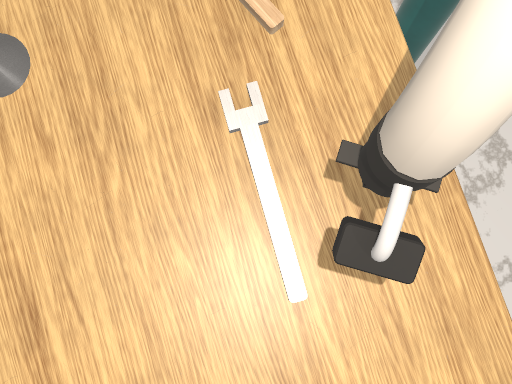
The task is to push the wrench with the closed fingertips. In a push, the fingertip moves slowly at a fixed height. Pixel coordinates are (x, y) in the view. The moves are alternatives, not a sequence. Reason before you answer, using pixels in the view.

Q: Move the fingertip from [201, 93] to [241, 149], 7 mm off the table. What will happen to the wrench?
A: Center of mass: [264, 181]
Looking along the push, its line passes 1 mm right of the center of mass.
That leaves almost no lever to turn it.
Answer: It slides along with almost no turn.

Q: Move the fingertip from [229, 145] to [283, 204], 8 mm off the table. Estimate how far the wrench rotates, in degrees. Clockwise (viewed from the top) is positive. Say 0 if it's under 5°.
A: Center of mass: [264, 181]
Looking along the push, its line passes 2 mm right of the center of mass.
That leaves almost no lever to turn it.
Answer: 0
